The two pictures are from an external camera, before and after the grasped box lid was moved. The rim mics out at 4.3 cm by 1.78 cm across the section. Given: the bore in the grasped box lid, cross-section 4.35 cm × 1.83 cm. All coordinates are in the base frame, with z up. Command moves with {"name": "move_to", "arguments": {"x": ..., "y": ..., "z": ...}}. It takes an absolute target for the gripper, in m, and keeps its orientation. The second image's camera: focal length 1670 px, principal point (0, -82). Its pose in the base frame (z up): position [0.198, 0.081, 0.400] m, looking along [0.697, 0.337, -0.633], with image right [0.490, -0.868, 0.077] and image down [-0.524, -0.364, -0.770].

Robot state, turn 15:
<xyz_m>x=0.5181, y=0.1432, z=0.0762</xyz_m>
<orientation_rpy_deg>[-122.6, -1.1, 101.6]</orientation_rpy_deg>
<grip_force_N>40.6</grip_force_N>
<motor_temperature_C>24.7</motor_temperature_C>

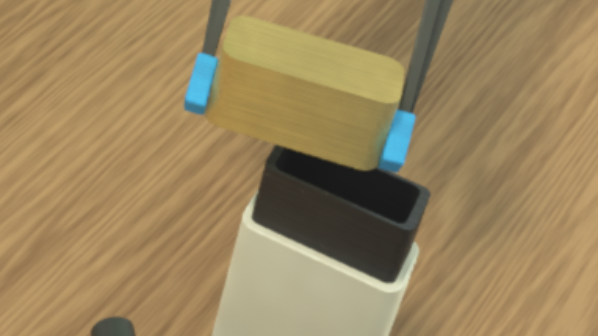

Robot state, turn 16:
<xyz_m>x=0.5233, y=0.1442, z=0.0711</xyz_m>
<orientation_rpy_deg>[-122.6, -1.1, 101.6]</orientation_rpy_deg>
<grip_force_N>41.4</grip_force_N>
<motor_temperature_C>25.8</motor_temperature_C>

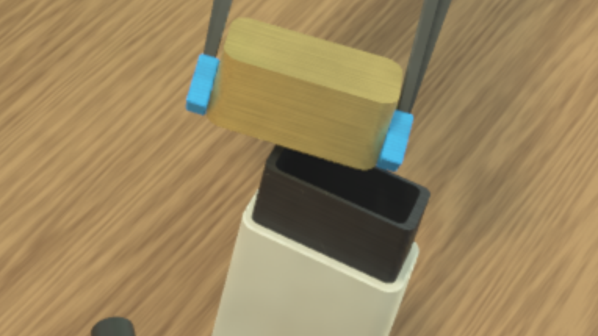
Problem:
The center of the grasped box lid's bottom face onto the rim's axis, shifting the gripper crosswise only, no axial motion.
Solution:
{"name": "move_to", "arguments": {"x": 0.5163, "y": 0.1248, "z": 0.0711}}
